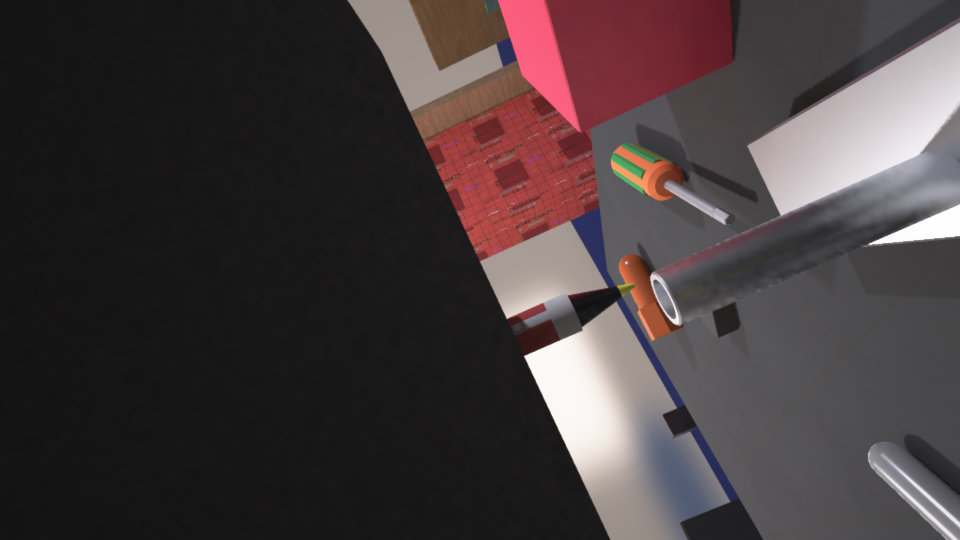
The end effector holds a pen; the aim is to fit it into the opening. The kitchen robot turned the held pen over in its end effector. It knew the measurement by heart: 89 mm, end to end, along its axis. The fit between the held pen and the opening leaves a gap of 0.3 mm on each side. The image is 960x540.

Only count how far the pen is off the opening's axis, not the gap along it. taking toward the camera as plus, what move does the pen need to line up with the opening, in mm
-1.9 mm
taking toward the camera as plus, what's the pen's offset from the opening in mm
+1.9 mm
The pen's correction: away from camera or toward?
Away from the camera.
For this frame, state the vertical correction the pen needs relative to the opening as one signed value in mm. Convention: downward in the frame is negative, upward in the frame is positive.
-5.5 mm
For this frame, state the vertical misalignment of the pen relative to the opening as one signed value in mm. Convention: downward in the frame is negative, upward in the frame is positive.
+5.5 mm
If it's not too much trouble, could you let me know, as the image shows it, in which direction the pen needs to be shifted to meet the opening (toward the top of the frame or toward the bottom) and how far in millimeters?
Toward the bottom of the frame, 5.5 mm
